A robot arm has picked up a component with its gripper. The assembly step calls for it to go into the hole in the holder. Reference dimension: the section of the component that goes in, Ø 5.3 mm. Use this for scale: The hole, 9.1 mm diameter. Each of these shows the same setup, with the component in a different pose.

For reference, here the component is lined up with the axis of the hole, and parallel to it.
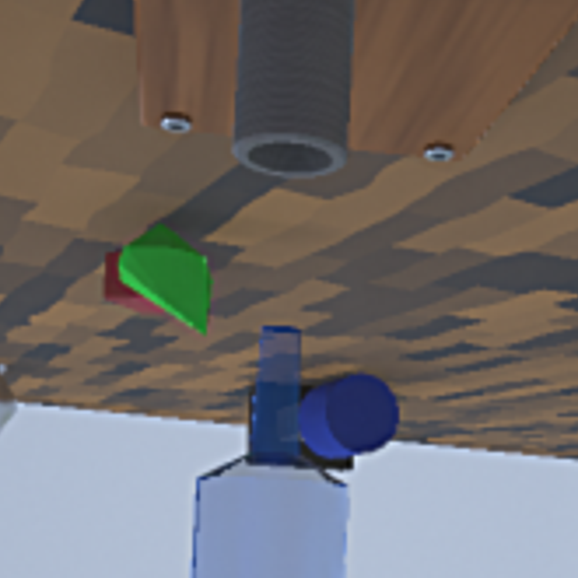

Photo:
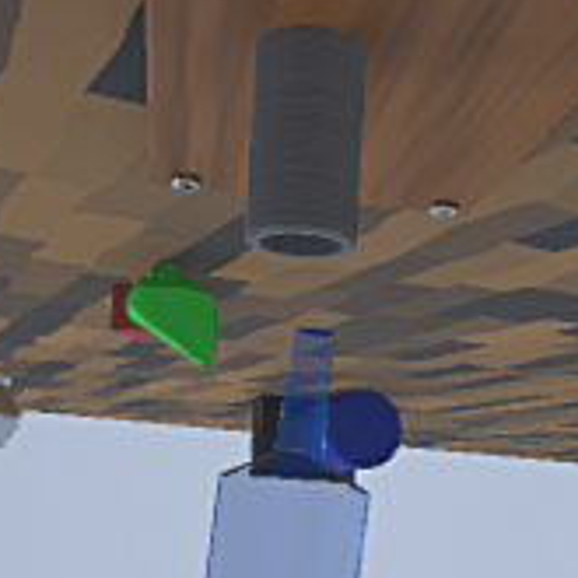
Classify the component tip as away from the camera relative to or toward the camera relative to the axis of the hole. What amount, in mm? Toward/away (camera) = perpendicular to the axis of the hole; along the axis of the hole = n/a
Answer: 4 mm toward
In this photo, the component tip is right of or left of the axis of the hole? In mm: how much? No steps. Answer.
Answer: 2 mm right
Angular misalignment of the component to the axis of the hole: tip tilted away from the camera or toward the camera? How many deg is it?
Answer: 0 deg
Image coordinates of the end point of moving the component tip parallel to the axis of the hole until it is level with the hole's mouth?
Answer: (320, 237)

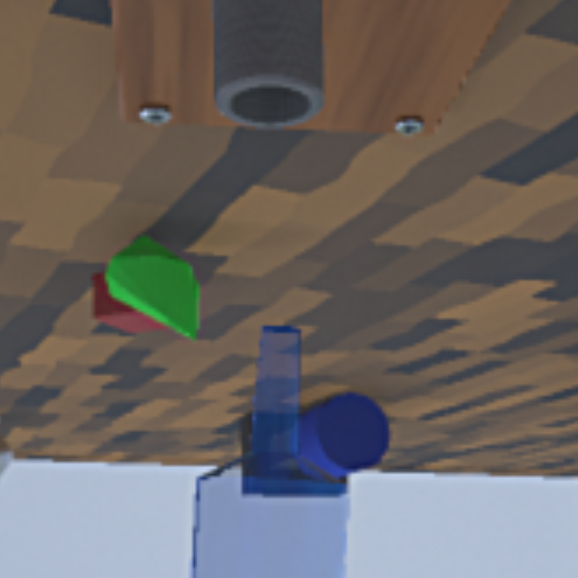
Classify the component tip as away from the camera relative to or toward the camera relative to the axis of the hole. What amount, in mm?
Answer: 4 mm toward
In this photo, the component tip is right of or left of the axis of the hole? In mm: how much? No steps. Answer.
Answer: 1 mm right
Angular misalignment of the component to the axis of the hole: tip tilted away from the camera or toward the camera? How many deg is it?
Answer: 3 deg toward
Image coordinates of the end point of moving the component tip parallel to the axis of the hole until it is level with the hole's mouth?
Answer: (274, 89)

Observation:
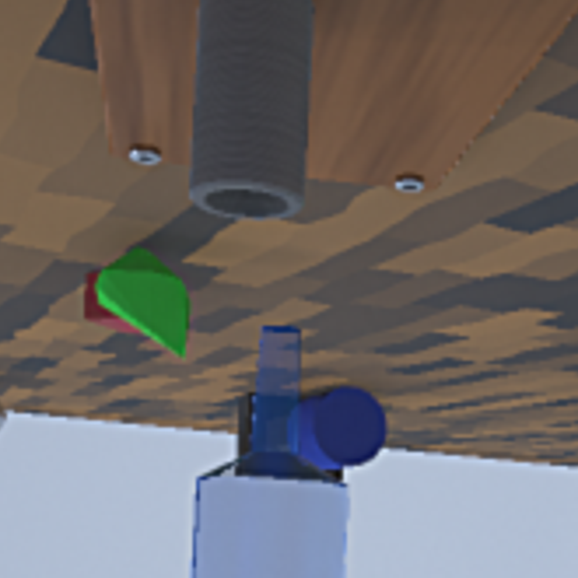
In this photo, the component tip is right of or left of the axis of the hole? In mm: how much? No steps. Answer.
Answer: 4 mm right
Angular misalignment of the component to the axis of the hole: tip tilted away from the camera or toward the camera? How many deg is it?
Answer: 0 deg
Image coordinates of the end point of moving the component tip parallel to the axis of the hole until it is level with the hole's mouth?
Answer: (287, 206)
